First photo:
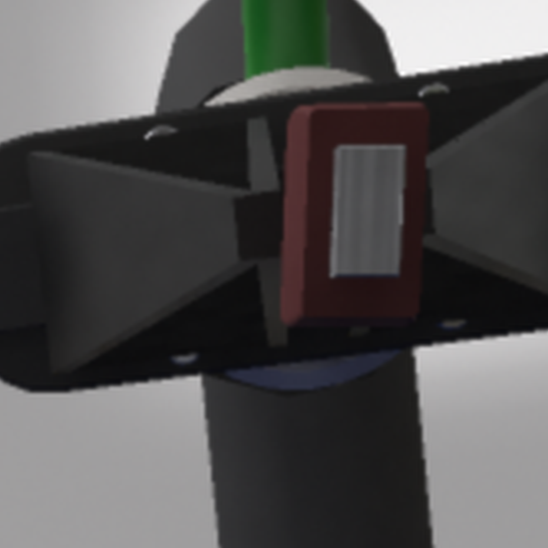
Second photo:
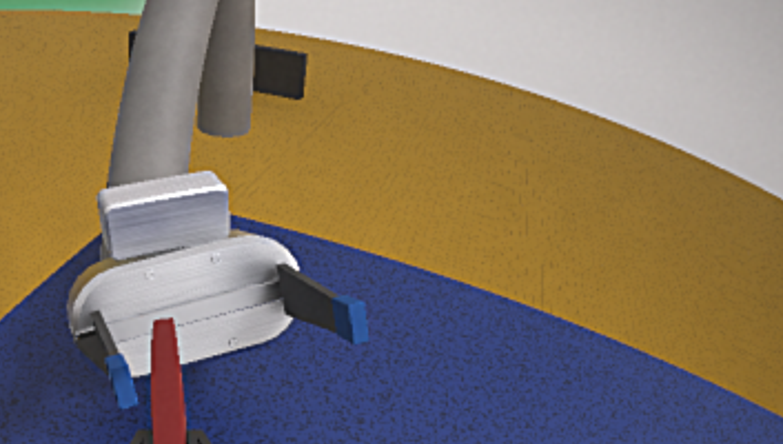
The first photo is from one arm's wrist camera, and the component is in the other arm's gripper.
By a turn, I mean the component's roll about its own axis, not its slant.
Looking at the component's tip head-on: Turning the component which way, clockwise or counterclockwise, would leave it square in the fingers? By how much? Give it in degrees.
7° counterclockwise
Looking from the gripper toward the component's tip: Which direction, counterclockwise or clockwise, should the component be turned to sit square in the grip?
Clockwise
